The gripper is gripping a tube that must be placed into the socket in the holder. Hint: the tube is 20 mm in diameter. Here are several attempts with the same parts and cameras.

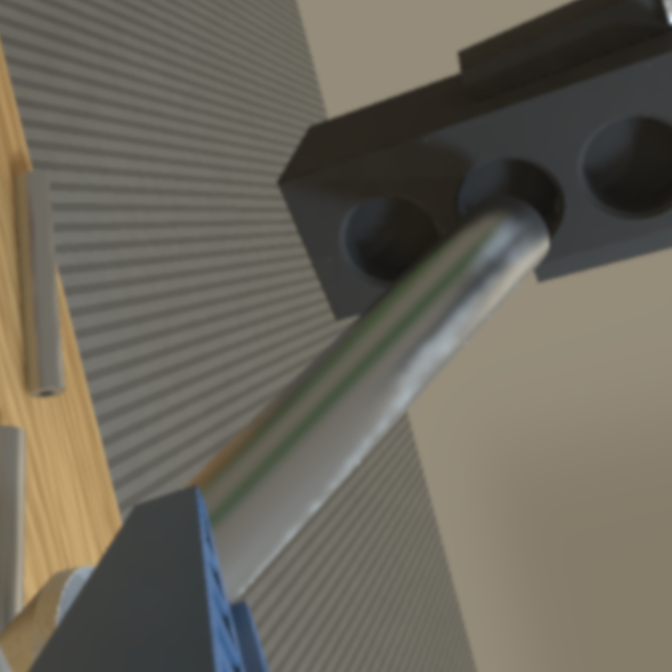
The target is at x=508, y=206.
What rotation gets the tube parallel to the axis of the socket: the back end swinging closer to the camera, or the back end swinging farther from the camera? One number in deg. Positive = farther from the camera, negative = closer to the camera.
-11

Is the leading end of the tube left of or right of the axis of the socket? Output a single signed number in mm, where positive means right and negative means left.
0

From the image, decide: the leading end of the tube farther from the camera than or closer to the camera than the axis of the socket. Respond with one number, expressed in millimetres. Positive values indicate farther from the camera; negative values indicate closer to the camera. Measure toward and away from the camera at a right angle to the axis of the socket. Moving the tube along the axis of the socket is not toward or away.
3

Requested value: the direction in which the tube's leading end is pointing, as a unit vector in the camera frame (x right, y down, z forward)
[0.63, -0.49, 0.60]

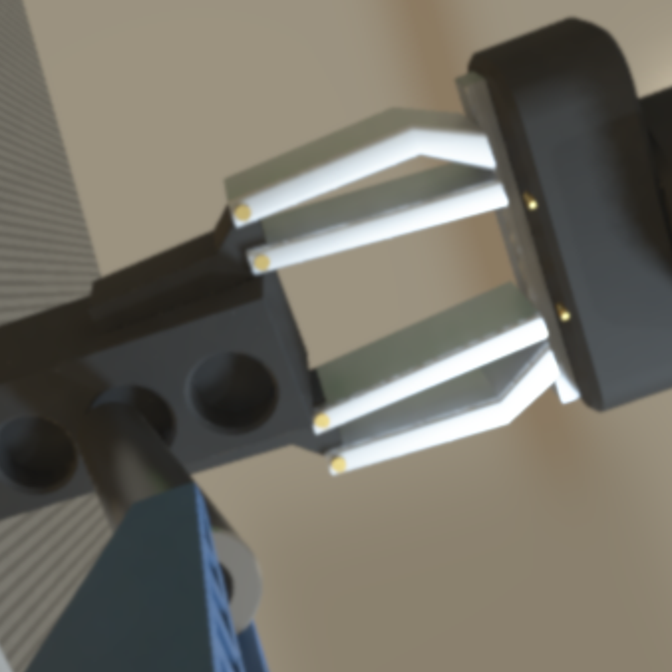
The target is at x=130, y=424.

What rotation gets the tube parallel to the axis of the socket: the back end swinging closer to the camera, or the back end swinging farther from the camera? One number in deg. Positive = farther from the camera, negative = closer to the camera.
21

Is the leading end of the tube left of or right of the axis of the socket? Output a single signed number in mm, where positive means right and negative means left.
-4

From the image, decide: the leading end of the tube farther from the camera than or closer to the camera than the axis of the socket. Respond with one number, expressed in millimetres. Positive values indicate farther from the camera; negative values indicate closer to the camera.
3

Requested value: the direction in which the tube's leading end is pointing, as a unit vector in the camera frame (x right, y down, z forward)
[-0.19, -0.02, 0.98]

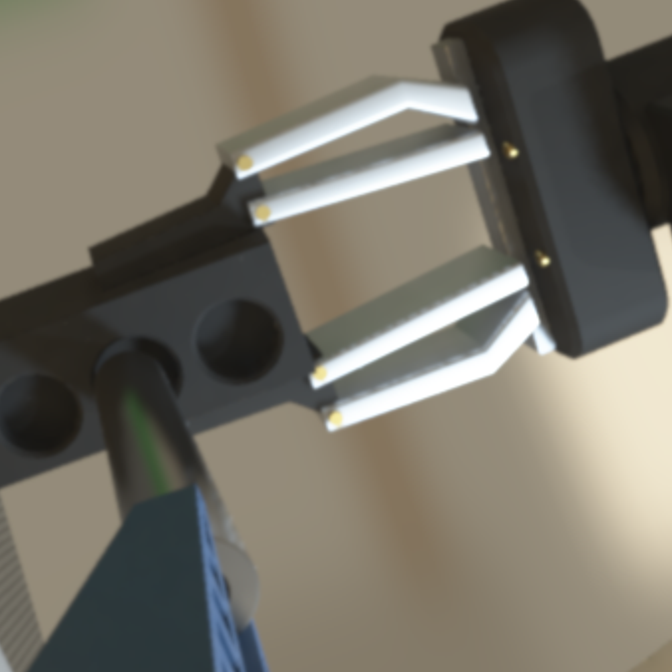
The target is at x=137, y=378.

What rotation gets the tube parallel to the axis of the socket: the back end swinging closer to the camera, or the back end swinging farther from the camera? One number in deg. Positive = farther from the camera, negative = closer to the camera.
5

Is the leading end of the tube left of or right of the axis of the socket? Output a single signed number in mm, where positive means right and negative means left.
-2

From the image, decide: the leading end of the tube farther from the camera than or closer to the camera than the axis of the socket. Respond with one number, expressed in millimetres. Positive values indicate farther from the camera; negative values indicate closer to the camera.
1

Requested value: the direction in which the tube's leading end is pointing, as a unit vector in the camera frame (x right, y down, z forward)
[-0.14, -0.14, 0.98]

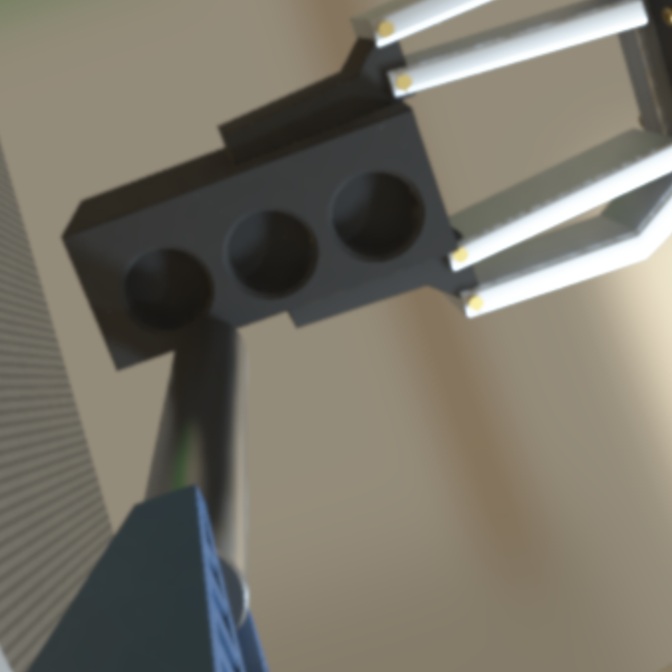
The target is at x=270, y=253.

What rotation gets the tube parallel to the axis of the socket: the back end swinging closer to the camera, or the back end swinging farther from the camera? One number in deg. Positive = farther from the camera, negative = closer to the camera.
2

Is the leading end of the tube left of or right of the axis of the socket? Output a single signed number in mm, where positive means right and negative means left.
-19

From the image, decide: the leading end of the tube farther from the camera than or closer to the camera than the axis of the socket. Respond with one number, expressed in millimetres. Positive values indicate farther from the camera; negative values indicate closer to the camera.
26

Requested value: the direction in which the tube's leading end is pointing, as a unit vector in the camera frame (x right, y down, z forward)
[0.04, -0.22, 0.98]

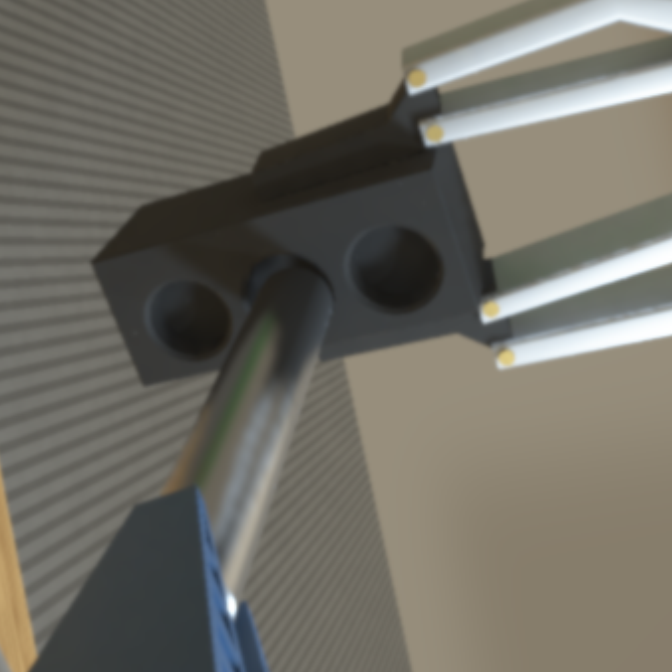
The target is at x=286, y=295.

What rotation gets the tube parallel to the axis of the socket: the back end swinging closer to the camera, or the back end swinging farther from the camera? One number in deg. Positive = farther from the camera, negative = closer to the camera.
3

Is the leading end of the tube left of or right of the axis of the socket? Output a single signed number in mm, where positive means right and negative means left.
3

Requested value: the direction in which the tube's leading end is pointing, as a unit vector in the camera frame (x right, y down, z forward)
[0.24, -0.34, 0.91]

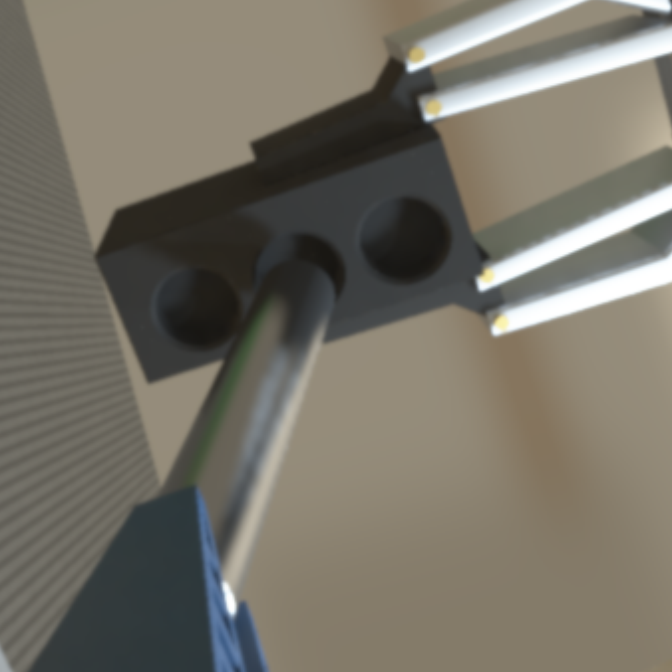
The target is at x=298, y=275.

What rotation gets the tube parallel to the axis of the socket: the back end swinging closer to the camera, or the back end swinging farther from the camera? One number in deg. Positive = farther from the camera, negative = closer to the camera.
-2

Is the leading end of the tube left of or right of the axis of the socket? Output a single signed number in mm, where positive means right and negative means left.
-1

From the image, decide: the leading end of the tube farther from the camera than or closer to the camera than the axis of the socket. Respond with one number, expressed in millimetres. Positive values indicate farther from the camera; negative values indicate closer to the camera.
2

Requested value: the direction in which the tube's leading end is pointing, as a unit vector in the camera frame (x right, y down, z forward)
[0.24, -0.35, 0.90]

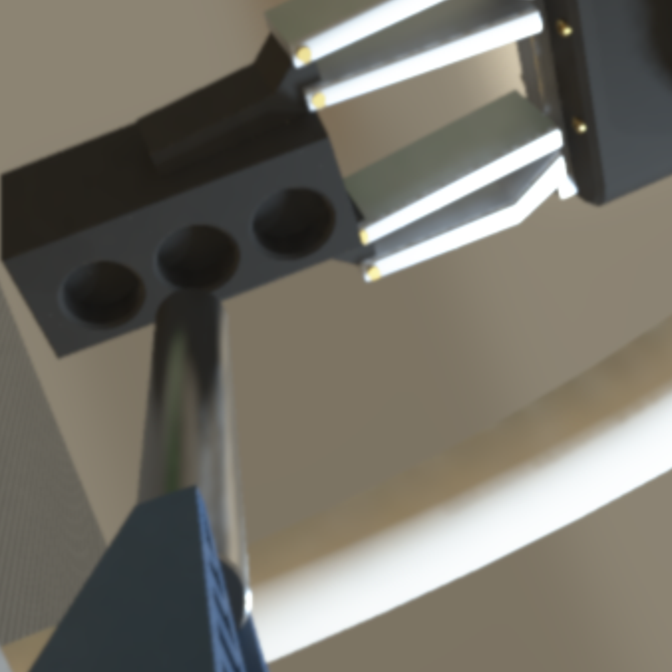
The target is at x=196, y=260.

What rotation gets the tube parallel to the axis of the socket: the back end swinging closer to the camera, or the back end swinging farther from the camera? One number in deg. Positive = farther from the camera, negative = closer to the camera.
19

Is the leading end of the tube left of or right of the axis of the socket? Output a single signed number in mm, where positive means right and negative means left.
-6

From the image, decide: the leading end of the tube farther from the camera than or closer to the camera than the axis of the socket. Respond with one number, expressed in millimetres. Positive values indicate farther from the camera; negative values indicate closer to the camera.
0

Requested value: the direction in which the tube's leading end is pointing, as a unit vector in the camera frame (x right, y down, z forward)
[0.00, -0.29, 0.96]

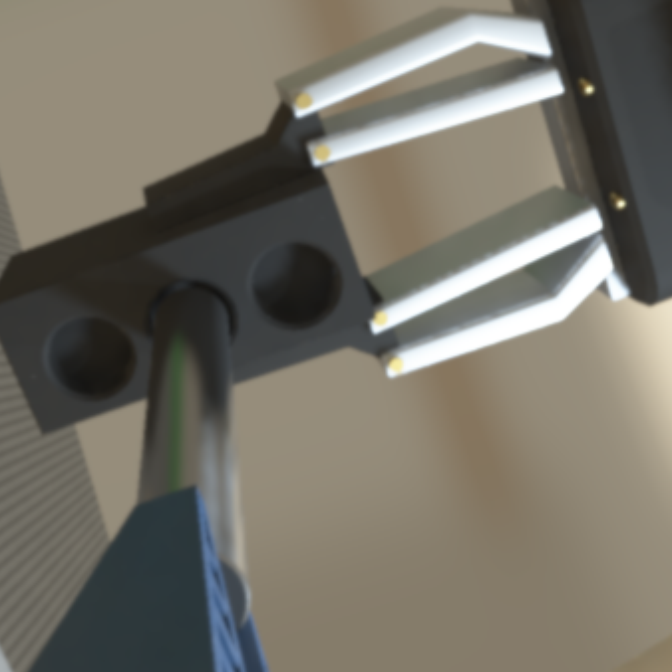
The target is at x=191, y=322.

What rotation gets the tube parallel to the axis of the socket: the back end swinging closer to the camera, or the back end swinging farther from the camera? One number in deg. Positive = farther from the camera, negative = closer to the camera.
0

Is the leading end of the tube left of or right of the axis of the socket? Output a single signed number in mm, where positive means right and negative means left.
0

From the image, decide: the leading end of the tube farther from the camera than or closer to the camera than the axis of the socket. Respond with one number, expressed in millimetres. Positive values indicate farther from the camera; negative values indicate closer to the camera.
0

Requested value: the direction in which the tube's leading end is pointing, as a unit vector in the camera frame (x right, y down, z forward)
[0.00, -0.29, 0.96]
